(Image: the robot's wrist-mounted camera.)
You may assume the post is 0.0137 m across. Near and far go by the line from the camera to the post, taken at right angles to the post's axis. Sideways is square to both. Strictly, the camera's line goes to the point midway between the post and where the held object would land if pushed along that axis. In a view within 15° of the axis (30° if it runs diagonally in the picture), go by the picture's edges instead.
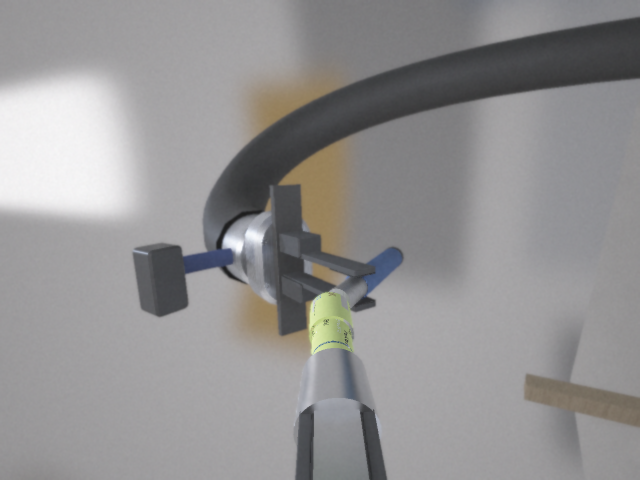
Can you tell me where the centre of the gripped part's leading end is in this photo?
(330, 309)
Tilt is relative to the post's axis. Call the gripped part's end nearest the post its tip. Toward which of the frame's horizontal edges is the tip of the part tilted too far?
Toward the top edge
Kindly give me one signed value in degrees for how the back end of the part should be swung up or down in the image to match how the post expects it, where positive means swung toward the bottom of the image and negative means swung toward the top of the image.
-24°
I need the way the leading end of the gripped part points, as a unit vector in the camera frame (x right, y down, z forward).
[0.00, -0.32, 0.95]
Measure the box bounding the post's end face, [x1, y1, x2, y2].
[325, 288, 350, 314]
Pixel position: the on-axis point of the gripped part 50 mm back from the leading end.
(334, 383)
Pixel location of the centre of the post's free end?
(337, 301)
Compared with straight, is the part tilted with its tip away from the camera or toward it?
It's tilted with its tip away from the camera.
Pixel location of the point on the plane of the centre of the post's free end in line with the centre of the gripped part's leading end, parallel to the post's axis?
(341, 300)
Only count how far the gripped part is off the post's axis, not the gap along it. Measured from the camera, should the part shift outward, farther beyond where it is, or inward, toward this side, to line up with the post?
Outward
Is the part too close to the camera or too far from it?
Too close
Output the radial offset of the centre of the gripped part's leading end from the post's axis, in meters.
0.0025 m
